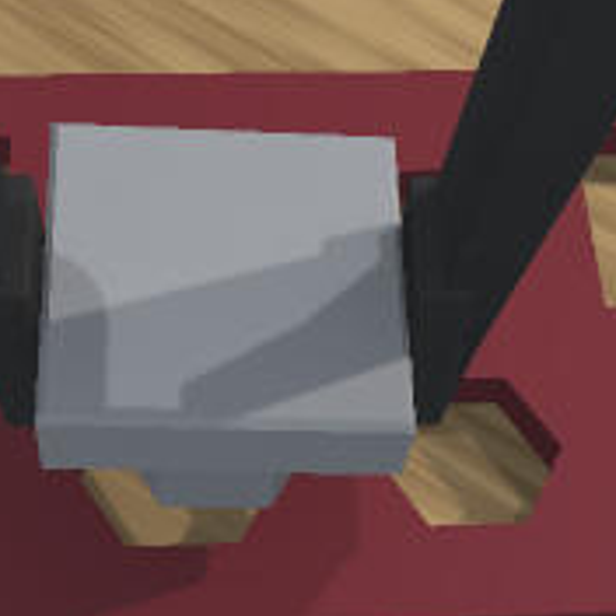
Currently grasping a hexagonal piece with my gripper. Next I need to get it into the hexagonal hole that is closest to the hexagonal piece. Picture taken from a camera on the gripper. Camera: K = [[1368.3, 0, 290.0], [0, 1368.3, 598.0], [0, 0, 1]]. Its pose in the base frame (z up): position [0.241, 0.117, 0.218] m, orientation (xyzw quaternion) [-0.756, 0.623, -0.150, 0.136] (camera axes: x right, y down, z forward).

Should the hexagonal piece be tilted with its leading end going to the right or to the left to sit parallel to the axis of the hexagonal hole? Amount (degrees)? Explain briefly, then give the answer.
Leading end at (214, 428)
30 mm back along its center line: (223, 308)
If it were straight, that would be at (215, 309)
The difference has a component of 8.1 px to the right
At about 7.87 px/mm, that's 8.1 / 7.87 = 1.0 mm
Its upper end leans asin(1.0 / 30) = 2° that way, so its leading end points to the left
Answer: right, 2 degrees
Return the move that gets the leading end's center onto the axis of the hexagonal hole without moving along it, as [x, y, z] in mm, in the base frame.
[-0.9, 5.1, 0.0]
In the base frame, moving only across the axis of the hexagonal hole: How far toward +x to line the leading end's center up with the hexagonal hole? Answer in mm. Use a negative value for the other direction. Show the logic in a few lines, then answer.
Move to the right ≈ -5.2 mm, along [0.22, -0.98, 0.00]
Move away from the viewer ≈ 0.2 mm, along [0.98, 0.22, 0.00]
x: -5.2 × 0.22 + 0.2 × 0.98 = -0.9 mm
Answer: -0.9
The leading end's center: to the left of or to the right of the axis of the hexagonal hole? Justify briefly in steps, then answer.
Leading end at (214, 428), hexagonal hole at (179, 459)
Gap along the axis ≈ 9.7 mm
Pushed straight in, it lands at (213, 460)
Its miss has a component of 34.0 px to the right
Scale that way ≈ 6.52 px/mm
Offset = 34.0 / 6.52 = 5.2 mm
Answer: right
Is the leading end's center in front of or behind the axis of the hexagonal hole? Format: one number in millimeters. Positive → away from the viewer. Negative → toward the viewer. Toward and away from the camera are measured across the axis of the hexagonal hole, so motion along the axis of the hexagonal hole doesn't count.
-0.2
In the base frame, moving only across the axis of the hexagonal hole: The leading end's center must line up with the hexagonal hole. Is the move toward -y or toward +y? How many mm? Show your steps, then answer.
Move to the right ≈ -5.2 mm, along [0.22, -0.98, 0.00]
Move away from the viewer ≈ 0.2 mm, along [0.98, 0.22, 0.00]
y: -5.2 × -0.98 + 0.2 × 0.22 = 5.1 mm
Answer: +y, 5.1 mm
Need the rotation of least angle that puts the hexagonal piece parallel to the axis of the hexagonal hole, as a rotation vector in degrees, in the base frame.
[-2, -1, 0]
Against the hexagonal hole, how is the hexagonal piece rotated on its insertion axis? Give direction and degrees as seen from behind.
Clockwise 2°
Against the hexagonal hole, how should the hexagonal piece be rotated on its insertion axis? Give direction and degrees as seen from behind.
Anticlockwise 2°
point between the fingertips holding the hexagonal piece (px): (224, 371)
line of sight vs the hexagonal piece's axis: 30 degrees
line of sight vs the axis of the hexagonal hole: 29 degrees
